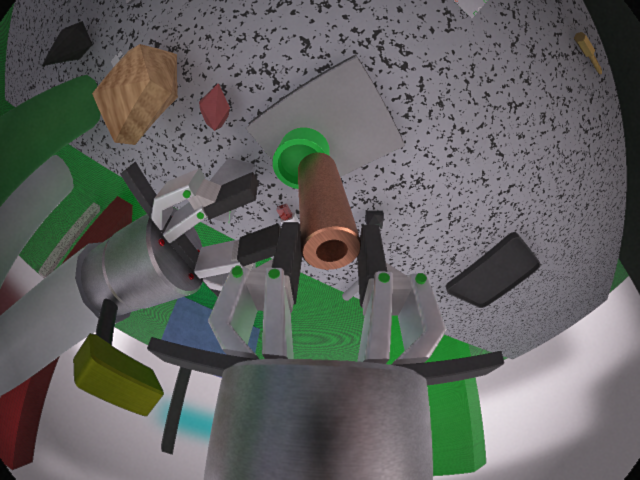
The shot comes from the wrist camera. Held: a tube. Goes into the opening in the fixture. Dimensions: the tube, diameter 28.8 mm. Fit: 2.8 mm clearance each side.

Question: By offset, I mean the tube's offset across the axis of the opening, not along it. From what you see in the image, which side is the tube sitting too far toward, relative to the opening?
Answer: The right

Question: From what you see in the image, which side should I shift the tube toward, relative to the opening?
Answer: The left

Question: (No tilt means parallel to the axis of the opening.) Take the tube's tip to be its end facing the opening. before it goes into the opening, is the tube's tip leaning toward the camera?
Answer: no

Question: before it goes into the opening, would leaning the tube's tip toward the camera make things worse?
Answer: no

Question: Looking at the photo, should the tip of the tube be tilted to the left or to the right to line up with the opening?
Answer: To the right.

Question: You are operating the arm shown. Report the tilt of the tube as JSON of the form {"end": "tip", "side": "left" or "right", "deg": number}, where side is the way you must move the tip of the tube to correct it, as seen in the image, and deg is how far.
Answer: {"end": "tip", "side": "right", "deg": 8}

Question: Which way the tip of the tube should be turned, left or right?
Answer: It should be turned to the right.
